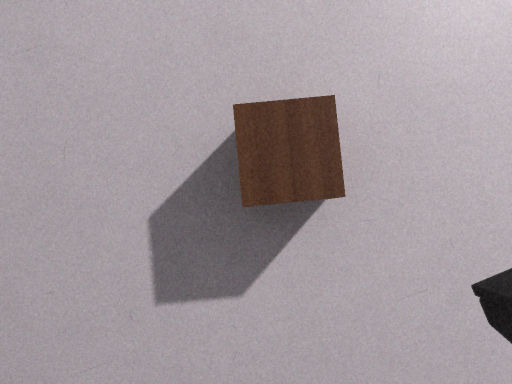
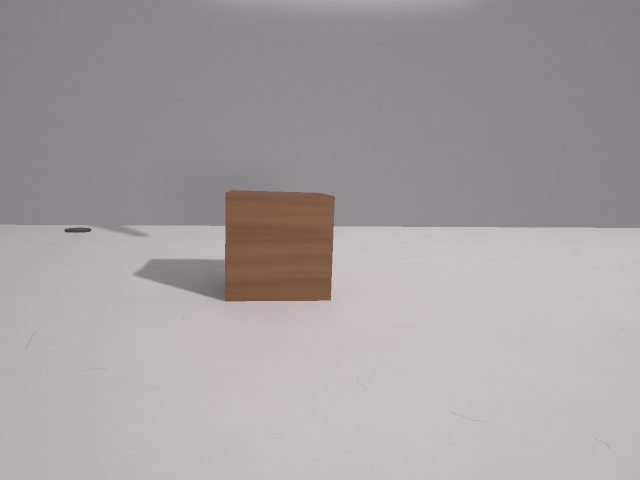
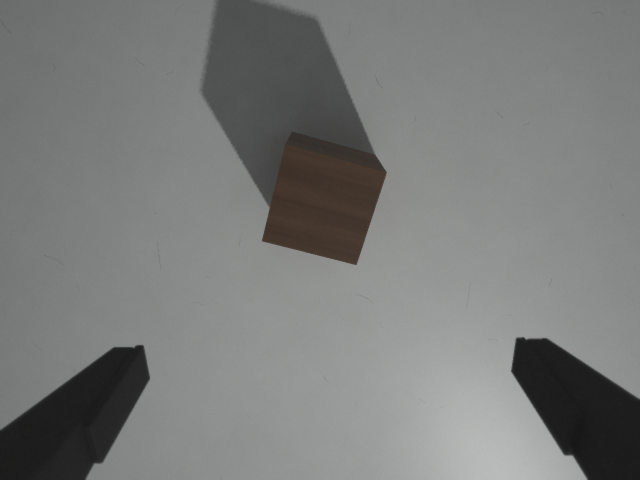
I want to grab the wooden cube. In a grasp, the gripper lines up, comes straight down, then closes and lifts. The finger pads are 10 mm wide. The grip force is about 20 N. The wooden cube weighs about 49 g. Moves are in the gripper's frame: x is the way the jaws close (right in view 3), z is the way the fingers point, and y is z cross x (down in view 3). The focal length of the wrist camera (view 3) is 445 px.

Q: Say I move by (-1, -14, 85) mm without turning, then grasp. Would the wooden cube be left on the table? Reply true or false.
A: true

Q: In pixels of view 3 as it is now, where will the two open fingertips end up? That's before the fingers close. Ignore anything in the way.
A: (214, 211) and (432, 205)

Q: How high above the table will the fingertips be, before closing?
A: 47 mm

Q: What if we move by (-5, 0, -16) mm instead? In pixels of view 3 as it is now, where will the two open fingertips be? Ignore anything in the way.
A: (98, 407) and (520, 399)

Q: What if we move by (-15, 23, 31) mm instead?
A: (149, 363) and (422, 357)
